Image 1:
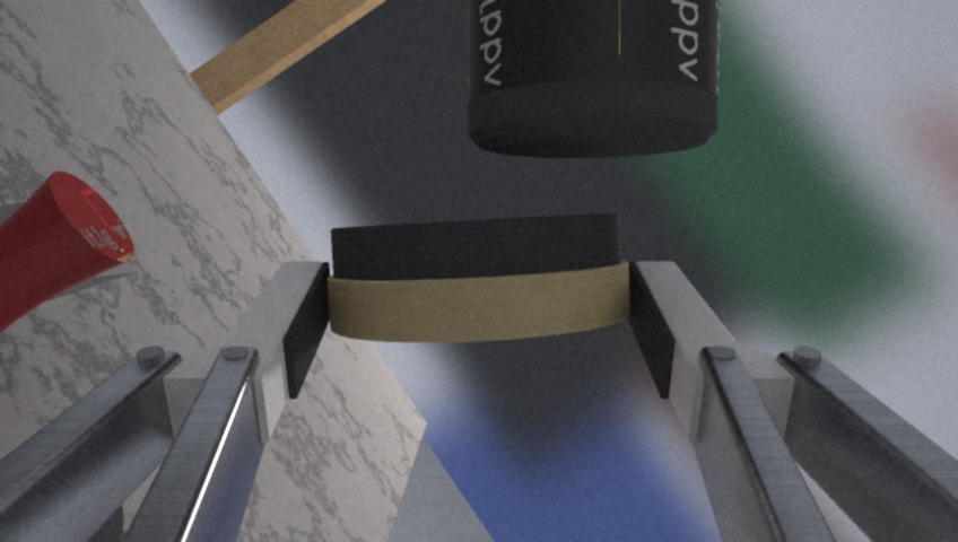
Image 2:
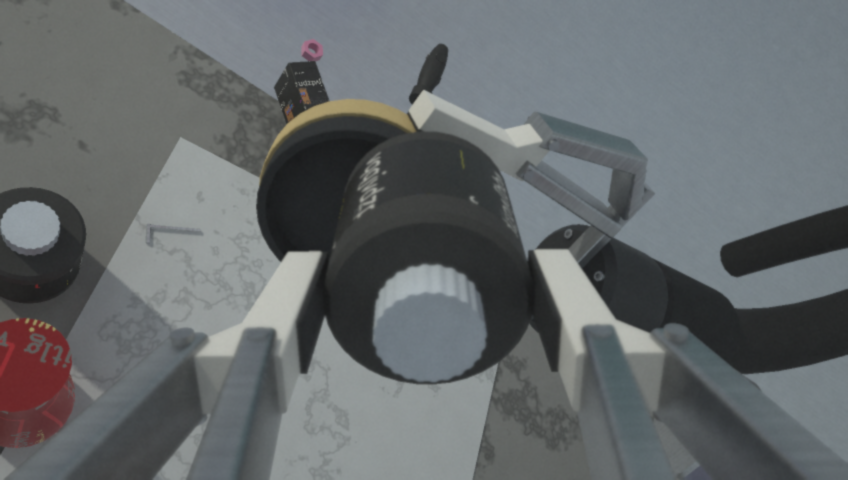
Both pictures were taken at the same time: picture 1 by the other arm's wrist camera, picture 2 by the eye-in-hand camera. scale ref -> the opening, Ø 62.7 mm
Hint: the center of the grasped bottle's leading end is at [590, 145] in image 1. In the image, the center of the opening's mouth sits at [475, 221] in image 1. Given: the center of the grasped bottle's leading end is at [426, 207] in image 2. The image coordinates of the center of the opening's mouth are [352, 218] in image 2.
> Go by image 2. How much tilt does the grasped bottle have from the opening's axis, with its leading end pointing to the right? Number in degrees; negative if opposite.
0

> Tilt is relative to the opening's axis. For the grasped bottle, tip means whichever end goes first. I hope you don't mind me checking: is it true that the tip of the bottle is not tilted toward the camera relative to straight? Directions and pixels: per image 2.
Yes

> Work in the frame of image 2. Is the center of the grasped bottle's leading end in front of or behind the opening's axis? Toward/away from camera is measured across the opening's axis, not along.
in front

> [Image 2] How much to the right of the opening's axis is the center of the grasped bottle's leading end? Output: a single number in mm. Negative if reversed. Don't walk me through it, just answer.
25

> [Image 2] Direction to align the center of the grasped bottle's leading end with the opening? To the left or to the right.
left
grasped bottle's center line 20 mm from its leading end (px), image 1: [590, 55]
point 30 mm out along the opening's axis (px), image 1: [468, 97]
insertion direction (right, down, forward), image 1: [0.05, 1.00, 0.06]
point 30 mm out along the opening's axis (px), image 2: [343, 265]
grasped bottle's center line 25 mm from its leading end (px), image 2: [427, 245]
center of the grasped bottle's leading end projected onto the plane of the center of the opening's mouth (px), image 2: [425, 184]
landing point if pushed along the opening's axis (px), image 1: [593, 214]

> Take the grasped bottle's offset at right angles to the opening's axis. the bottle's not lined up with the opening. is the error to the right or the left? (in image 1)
to the right

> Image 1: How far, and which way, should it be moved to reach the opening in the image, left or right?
28 mm left
